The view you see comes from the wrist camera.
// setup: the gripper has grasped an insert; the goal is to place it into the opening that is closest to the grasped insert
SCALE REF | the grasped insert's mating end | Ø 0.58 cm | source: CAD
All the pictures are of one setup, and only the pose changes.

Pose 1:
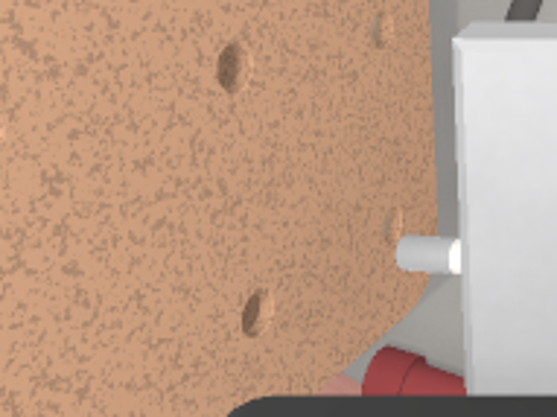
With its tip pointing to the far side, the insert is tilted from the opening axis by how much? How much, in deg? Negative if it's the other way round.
+1
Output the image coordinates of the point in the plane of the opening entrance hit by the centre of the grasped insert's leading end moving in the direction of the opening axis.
(366, 247)

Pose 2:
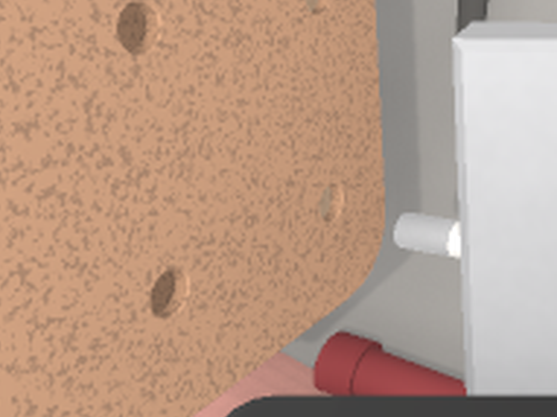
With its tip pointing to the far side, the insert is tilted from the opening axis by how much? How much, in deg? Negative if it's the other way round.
-1
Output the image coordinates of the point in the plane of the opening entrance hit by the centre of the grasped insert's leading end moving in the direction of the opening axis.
(333, 220)

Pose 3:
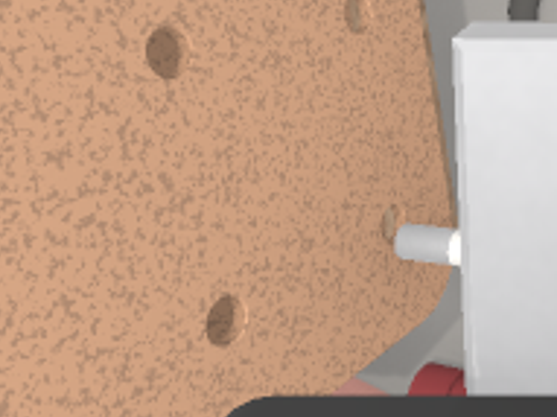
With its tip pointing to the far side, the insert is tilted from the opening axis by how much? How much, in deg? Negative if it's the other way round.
-7
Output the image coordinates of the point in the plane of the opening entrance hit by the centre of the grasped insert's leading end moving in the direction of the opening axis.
(399, 240)

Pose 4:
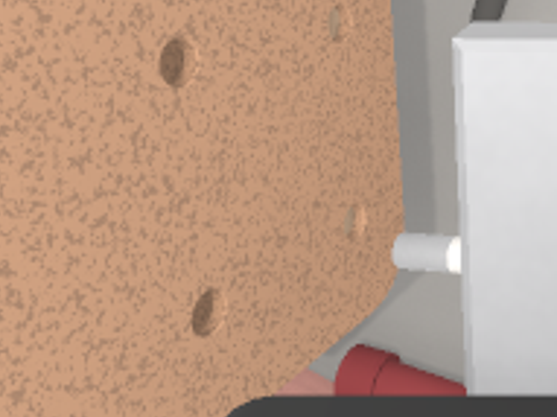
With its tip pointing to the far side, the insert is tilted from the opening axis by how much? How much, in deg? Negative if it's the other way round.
-1
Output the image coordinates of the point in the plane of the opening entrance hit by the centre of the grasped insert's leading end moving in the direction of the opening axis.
(334, 242)

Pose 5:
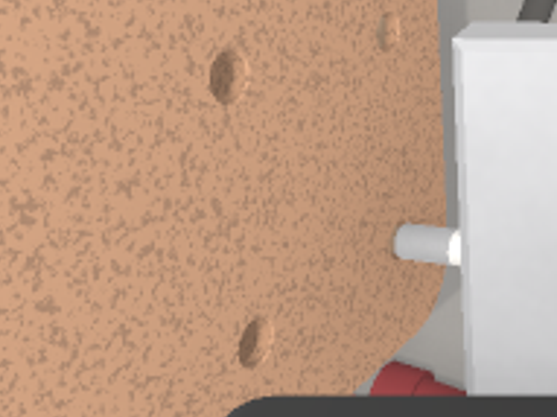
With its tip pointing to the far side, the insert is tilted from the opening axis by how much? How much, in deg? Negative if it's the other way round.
0
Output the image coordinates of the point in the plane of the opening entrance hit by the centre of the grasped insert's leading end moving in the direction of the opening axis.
(400, 240)

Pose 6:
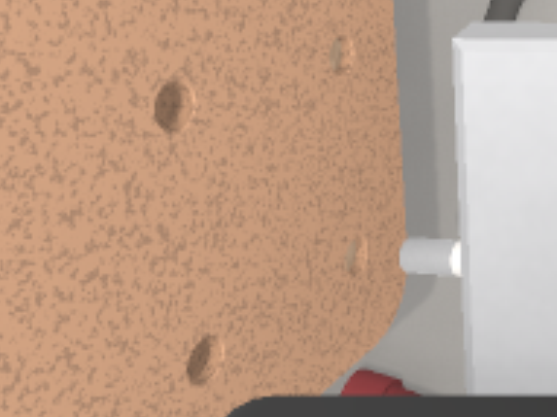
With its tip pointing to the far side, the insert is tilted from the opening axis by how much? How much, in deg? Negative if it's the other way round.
+4
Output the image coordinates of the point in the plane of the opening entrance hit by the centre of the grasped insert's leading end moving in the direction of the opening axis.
(357, 248)

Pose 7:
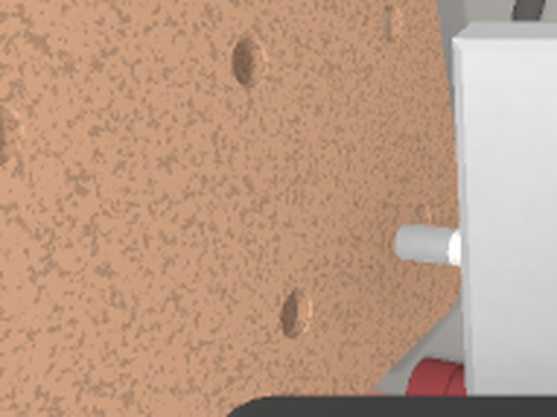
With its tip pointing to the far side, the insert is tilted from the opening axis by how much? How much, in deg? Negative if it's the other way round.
-1
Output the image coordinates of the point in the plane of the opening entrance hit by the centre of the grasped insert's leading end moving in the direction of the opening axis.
(399, 240)

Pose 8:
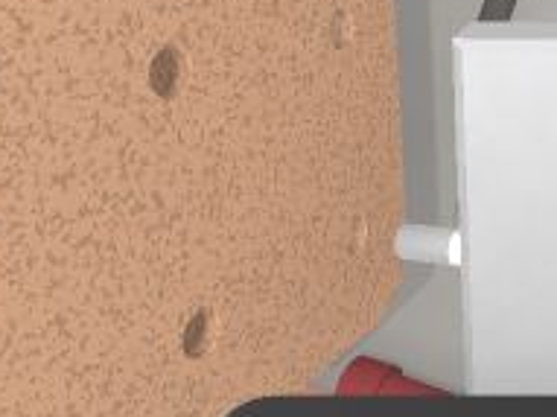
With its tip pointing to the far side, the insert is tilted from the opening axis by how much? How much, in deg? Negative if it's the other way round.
0
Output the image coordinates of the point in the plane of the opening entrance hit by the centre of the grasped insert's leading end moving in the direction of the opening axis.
(355, 234)
